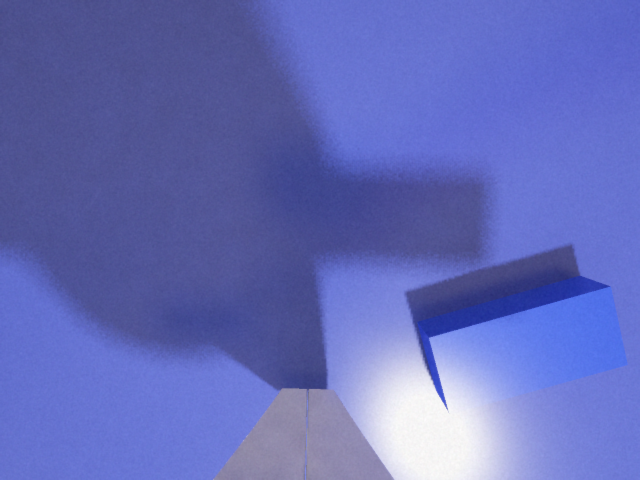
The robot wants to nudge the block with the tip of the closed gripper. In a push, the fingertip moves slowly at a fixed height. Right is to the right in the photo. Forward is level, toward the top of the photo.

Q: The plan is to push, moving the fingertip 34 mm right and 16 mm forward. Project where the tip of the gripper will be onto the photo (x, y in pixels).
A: (441, 335)

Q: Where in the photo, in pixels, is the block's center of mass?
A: (517, 342)

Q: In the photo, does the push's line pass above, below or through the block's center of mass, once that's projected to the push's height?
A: Above it

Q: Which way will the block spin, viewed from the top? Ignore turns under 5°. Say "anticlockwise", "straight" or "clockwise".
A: clockwise

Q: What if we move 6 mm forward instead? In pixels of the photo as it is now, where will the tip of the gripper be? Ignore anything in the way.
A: (307, 376)

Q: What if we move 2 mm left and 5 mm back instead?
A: (300, 414)

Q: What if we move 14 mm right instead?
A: (359, 397)

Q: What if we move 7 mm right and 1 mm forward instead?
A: (335, 392)
